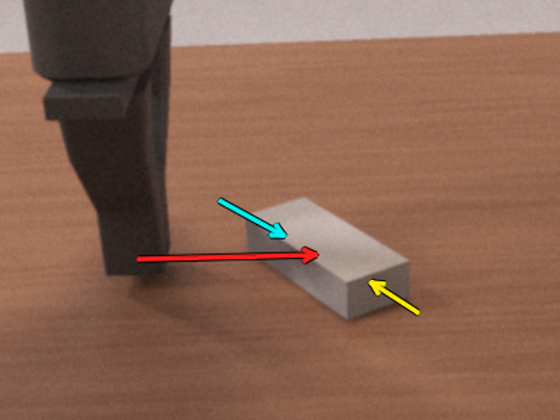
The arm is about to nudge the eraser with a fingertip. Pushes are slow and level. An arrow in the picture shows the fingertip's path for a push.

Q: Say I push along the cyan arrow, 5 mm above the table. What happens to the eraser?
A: It slides along with almost no turn.
